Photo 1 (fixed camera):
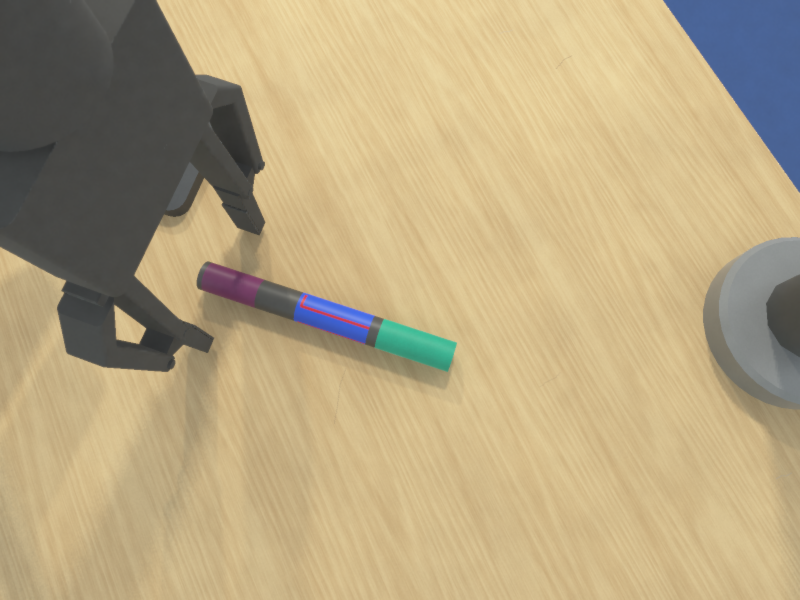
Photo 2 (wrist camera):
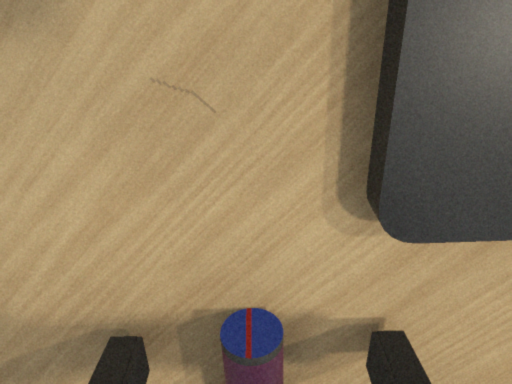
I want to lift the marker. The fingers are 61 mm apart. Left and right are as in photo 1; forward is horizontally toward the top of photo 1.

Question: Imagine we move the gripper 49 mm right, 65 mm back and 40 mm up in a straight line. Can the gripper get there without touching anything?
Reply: Yes.
